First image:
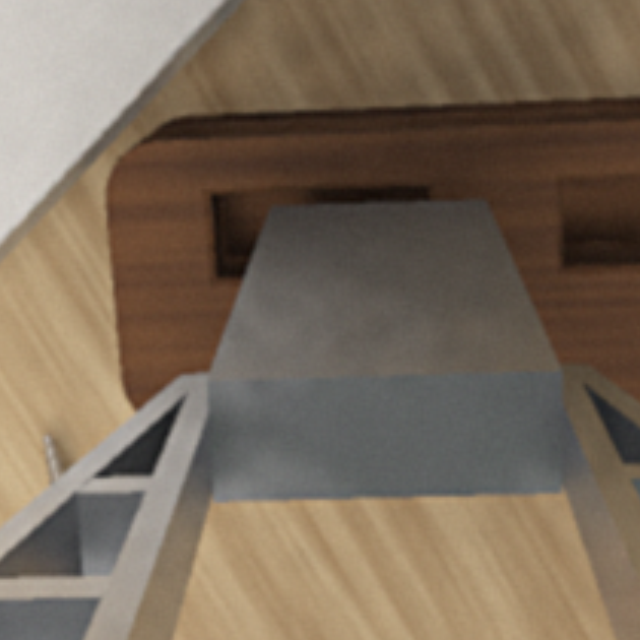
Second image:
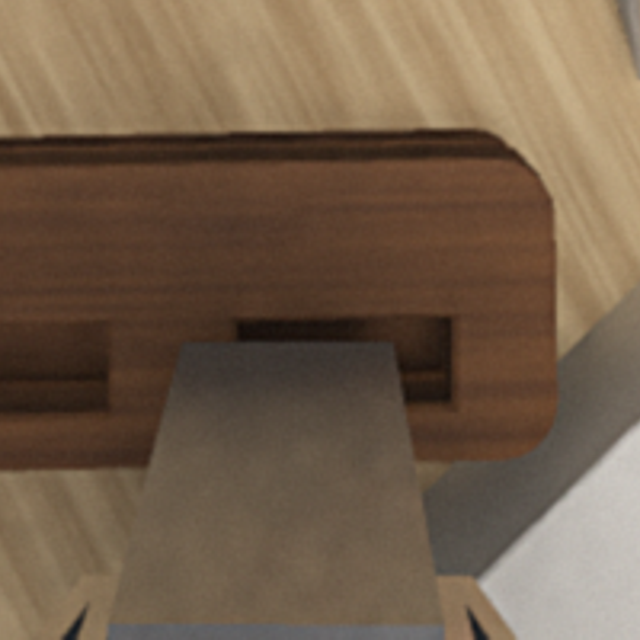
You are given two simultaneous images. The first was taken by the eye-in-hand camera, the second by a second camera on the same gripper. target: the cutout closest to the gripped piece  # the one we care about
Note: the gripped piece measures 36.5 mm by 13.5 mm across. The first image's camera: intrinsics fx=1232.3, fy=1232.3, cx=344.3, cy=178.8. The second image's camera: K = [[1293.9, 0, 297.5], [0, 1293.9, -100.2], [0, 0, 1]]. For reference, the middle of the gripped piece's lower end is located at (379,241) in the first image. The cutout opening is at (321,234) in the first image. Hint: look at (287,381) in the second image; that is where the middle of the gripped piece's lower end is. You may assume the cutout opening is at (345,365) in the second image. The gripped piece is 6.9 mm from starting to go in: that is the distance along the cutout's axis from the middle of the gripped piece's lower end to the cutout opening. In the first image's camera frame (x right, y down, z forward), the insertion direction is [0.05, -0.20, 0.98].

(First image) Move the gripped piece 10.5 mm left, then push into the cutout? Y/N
Yes. It's already straight, so go ahead.
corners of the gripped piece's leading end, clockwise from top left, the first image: (271,206), (485,199), (486,276), (274,282)
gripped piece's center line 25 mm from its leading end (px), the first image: (380,281)
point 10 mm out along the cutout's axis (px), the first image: (317,248)
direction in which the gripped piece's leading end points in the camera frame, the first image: [0.02, -0.19, 0.98]
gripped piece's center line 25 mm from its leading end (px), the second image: (285,444)
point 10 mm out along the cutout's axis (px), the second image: (348,386)
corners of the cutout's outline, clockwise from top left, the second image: (236,323), (453,318), (454,406), (237,411)
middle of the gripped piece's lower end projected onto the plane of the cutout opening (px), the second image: (287,366)
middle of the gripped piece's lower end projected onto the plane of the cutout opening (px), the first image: (380,231)
